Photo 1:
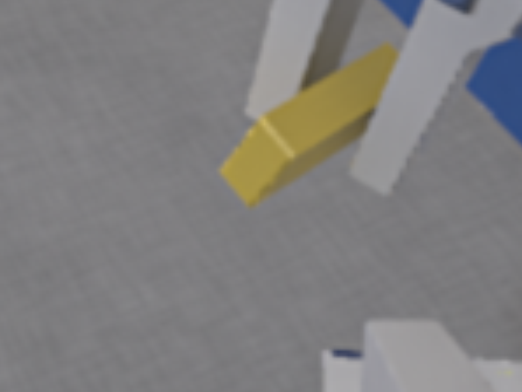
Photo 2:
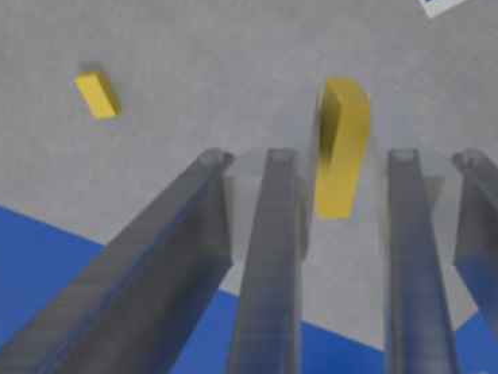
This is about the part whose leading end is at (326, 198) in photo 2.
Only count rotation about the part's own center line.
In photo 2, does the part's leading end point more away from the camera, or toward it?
Away

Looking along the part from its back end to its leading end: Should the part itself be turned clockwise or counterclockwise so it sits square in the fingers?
Clockwise

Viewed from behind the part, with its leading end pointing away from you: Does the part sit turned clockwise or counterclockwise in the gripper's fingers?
Counterclockwise
